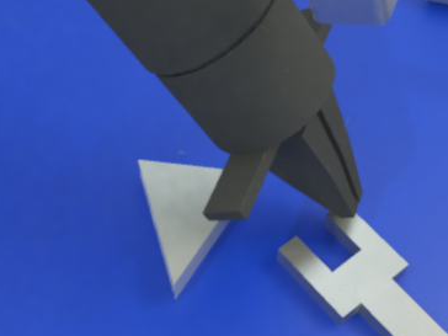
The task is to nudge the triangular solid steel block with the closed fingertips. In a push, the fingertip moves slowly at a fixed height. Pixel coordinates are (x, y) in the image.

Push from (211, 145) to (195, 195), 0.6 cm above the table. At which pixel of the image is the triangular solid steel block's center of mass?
(188, 211)

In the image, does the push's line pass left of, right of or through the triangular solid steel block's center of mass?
Through it

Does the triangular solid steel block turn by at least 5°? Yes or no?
No
